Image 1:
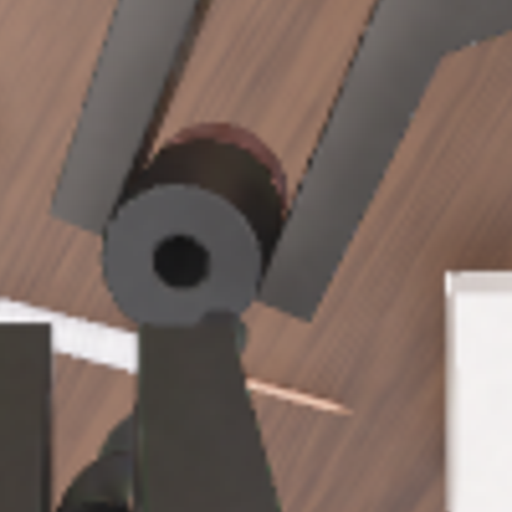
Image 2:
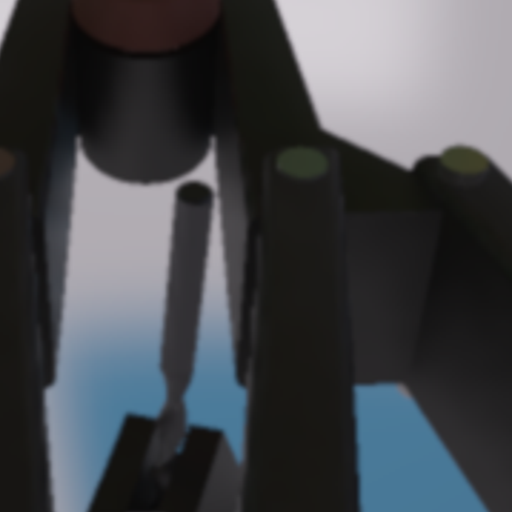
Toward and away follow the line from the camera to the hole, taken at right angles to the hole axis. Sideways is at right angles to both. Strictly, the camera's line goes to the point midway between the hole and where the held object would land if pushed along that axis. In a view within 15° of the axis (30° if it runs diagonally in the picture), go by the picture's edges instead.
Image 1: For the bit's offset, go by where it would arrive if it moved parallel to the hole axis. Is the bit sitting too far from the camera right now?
Yes
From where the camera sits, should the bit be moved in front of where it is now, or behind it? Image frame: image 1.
in front
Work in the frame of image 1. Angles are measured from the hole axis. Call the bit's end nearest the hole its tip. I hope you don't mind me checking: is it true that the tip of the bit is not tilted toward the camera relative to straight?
Yes
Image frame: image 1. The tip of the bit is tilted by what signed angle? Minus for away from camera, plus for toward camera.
-8°
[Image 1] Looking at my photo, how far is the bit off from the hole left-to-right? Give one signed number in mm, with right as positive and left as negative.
+7 mm
